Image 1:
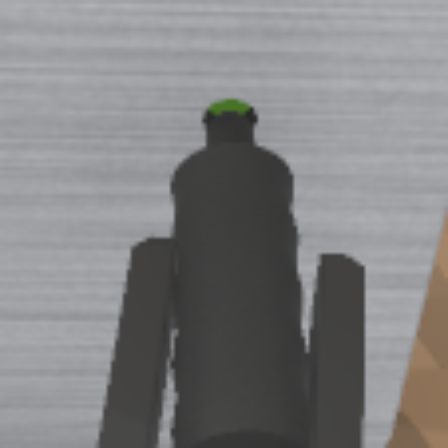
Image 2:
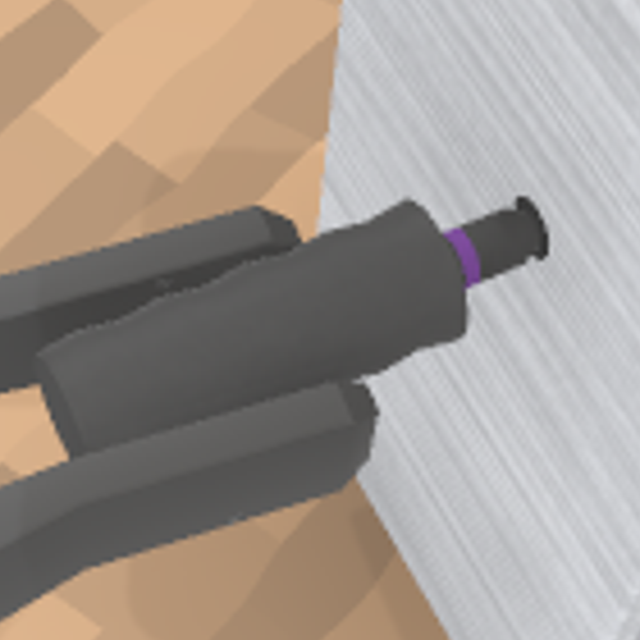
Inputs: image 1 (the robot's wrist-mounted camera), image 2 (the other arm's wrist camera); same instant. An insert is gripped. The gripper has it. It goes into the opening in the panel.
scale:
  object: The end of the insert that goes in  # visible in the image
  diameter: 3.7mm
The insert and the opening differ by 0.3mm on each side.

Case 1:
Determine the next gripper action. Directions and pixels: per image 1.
It's lined up and straight, so push it straight in.

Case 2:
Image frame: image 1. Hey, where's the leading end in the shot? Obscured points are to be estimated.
[229, 122]

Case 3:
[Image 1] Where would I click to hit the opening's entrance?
[229, 119]

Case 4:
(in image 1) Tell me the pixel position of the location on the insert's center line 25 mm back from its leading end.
[241, 391]

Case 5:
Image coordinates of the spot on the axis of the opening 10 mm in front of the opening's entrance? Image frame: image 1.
[234, 215]

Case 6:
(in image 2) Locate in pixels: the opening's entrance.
[531, 228]

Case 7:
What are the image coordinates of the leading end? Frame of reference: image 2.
[528, 230]

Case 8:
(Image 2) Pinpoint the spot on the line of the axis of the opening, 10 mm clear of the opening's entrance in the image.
[386, 287]

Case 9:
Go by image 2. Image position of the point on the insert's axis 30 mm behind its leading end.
[75, 416]

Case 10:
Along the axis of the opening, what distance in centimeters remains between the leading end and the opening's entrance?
0.02 cm

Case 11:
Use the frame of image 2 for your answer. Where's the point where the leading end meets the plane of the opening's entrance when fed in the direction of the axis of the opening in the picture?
[530, 229]

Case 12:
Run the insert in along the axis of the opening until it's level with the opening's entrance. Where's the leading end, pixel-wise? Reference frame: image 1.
[229, 121]

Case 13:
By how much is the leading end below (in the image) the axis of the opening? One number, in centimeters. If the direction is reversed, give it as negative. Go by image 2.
0.01

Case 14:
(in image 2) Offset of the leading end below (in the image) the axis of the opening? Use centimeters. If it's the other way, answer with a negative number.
0.01
